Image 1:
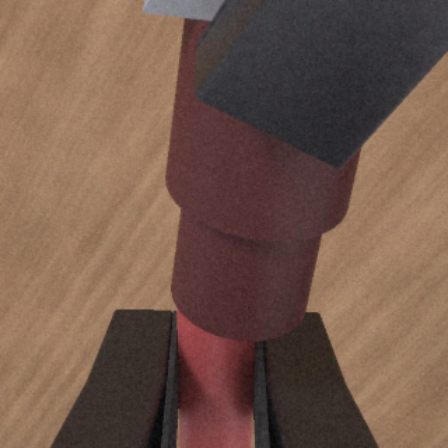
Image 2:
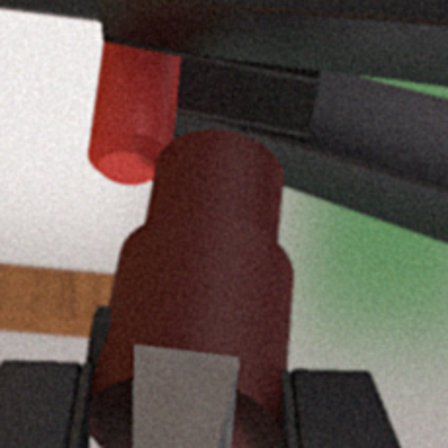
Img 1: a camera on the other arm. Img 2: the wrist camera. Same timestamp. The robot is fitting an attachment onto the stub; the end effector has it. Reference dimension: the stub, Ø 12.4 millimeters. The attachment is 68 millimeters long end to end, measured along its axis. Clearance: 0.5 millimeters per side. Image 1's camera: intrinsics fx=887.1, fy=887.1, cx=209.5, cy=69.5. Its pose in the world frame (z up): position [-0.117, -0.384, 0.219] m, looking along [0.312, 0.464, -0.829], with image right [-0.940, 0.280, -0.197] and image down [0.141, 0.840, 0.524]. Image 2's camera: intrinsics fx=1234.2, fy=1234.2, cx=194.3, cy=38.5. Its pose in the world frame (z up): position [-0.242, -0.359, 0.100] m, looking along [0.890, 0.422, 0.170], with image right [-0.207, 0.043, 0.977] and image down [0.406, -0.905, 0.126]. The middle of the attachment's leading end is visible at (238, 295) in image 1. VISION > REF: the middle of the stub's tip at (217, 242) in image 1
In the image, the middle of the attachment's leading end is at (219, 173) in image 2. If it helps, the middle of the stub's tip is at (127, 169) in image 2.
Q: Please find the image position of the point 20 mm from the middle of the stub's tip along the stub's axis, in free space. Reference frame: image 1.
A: (219, 127)
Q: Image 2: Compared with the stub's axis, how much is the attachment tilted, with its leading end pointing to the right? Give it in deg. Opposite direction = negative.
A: 4.1
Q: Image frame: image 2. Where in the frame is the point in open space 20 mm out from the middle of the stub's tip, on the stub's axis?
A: (113, 291)
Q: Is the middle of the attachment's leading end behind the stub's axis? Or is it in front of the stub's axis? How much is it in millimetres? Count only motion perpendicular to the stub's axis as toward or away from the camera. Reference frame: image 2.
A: in front, 3 mm
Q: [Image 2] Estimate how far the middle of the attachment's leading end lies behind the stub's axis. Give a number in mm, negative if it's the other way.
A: -3
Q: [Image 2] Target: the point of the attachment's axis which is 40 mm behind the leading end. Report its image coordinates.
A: (183, 425)
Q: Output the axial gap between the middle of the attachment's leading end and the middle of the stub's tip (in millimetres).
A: 2 mm
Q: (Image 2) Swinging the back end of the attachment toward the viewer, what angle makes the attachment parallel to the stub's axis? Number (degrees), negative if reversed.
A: -6.6
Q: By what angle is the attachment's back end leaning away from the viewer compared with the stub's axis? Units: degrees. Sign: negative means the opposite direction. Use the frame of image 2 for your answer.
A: -6.6
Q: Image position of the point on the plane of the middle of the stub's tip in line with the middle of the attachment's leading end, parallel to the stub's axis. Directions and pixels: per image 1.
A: (238, 305)
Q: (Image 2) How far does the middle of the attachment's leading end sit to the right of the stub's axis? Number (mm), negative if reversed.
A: 13
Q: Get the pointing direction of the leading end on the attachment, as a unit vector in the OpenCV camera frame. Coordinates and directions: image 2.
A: [0.12, -0.66, 0.74]
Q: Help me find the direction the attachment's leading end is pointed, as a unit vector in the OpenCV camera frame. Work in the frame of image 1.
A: [-0.12, 0.90, 0.41]
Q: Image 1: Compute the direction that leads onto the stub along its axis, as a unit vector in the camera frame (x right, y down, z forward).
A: [0.00, 0.88, 0.47]
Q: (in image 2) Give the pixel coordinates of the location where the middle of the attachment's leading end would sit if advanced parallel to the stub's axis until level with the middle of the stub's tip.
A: (219, 163)
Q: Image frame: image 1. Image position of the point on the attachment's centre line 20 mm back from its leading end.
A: (260, 167)
